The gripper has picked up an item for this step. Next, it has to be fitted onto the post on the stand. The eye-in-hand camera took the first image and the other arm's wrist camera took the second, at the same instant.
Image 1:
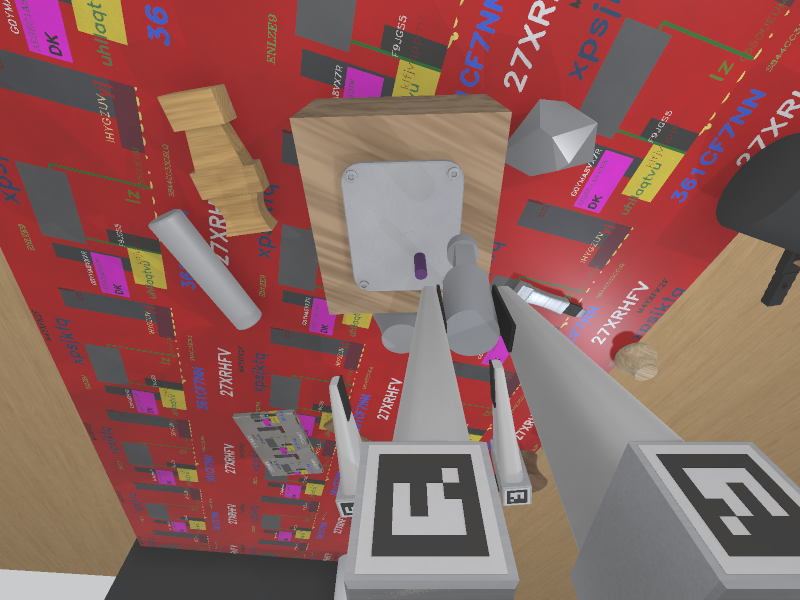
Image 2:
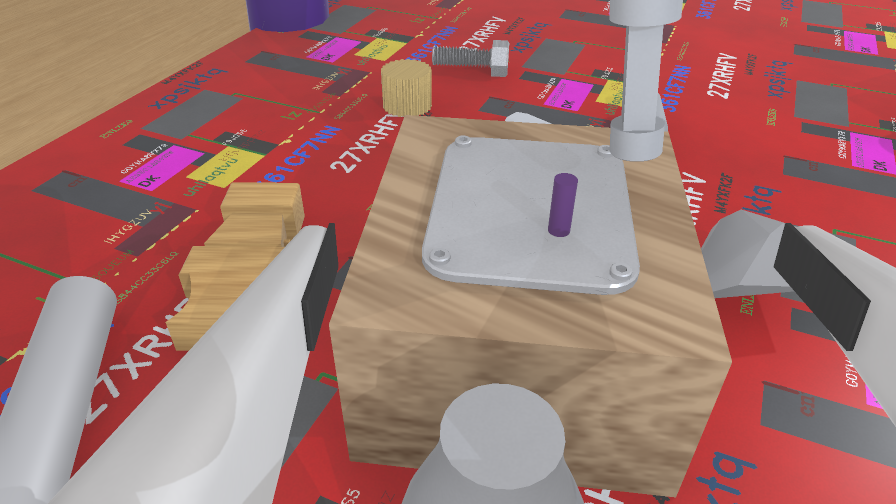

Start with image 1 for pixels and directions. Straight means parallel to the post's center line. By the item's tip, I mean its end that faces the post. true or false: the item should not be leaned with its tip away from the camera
true
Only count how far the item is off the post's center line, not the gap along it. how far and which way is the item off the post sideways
21.7 mm right
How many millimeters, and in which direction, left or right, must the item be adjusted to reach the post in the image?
21.7 mm, left
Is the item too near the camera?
Yes
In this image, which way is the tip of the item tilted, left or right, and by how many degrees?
Right, 4.9 degrees
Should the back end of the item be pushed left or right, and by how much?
Right, 4.9°
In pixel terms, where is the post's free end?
[421, 274]
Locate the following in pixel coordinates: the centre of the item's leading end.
[462, 247]
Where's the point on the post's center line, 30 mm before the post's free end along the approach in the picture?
[424, 312]
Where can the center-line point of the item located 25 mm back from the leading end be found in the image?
[464, 271]
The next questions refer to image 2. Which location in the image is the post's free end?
[566, 179]
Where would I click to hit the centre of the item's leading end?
[635, 151]
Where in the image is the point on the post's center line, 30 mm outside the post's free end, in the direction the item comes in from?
[581, 71]
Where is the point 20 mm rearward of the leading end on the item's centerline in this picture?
[640, 80]
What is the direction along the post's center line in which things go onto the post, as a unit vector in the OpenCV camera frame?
[-0.01, 0.77, 0.63]
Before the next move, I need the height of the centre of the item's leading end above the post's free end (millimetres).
1.1
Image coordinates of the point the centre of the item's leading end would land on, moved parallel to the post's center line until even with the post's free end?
[634, 154]
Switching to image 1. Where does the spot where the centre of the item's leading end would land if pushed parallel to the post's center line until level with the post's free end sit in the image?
[461, 246]
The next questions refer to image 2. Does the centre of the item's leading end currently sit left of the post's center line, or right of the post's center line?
Right
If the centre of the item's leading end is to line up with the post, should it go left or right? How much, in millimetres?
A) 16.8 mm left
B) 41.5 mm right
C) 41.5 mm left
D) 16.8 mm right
A
